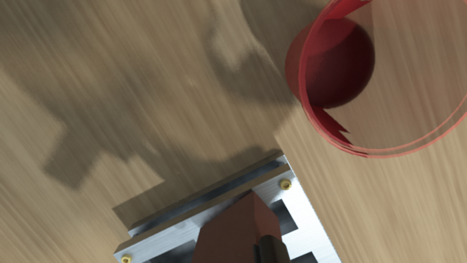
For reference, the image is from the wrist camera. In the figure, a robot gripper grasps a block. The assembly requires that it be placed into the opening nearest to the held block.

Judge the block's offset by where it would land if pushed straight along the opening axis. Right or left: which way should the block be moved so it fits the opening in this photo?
right

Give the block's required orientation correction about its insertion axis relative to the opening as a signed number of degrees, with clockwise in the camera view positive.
11.0°

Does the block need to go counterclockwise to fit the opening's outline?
No

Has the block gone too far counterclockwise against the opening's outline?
Yes

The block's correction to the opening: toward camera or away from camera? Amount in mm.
Away from camera, 4.6 mm.

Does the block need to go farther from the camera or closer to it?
Farther from the camera, by 4.6 mm.

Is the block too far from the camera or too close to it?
Too close to the camera, by 4.6 mm.
